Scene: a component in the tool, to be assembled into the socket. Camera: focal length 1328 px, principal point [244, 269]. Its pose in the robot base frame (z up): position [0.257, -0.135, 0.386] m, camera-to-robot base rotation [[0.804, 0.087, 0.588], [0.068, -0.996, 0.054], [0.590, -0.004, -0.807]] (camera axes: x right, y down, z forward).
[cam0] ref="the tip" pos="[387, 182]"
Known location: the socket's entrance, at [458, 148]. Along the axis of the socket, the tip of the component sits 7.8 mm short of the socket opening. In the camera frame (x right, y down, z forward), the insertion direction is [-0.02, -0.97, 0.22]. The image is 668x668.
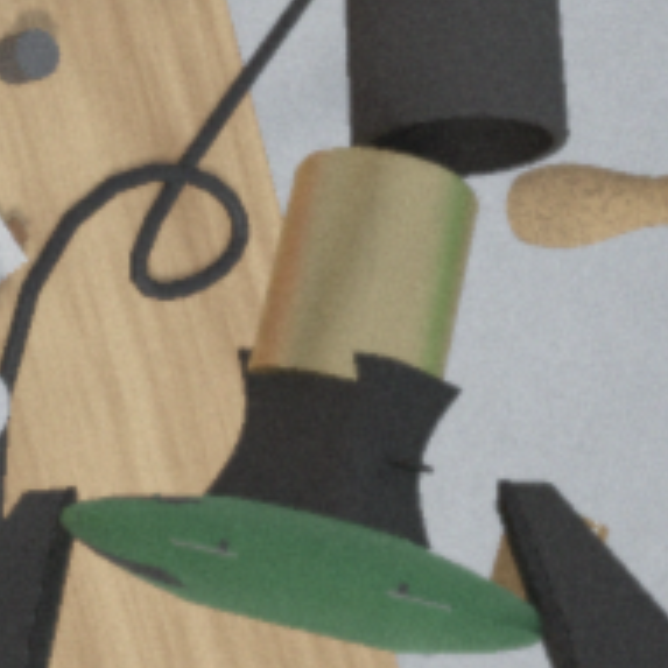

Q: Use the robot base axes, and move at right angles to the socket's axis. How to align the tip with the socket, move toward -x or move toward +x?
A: +x
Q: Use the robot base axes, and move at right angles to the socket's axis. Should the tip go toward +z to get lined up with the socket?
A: no
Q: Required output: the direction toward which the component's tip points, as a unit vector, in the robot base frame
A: [0.24, 0.97, -0.05]
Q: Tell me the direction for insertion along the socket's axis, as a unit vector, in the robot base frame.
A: [0.03, 0.98, -0.19]
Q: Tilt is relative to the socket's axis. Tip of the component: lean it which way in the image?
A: Left
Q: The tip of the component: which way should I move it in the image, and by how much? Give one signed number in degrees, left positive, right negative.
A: 14.0°
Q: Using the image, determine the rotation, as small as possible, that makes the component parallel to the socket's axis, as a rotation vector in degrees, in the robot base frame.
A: [-8, 3, 12]
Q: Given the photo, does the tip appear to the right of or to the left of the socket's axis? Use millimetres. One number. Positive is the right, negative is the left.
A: -9
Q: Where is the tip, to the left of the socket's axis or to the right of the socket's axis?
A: left
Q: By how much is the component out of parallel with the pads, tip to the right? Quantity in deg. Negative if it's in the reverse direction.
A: +14.3
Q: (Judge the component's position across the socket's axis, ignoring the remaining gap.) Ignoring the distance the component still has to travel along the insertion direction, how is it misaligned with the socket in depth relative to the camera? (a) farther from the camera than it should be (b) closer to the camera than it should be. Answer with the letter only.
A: b
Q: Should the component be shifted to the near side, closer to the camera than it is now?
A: No
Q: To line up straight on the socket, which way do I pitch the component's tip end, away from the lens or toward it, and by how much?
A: Toward the lens, 3.3°
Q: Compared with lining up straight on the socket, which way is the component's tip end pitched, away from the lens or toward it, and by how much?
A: Away from the lens, 3.3°
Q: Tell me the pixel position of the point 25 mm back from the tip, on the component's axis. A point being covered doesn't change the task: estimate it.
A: [345, 373]
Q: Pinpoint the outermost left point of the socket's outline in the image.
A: [364, 153]
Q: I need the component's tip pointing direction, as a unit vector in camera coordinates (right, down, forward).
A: [0.23, -0.94, 0.24]
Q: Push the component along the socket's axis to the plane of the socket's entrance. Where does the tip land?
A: [385, 123]
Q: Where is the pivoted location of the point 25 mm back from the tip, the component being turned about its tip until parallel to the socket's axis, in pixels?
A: [396, 379]
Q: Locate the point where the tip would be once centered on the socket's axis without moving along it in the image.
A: [461, 203]
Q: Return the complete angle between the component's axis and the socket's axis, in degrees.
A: 14.4 deg
